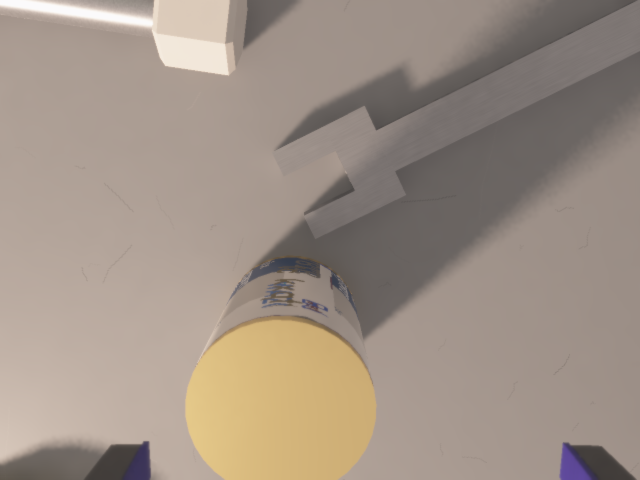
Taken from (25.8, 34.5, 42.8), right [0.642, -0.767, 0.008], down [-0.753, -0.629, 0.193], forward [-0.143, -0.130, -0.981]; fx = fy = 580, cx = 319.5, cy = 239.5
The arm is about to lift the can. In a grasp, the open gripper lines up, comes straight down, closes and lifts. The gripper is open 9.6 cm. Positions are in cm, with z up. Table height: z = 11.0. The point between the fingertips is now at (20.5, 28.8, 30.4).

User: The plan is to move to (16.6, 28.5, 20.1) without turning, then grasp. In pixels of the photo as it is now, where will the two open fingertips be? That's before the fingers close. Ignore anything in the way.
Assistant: (169, 390) and (399, 390)

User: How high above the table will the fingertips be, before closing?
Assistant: 9.1 cm

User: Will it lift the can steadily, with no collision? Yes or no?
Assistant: Yes
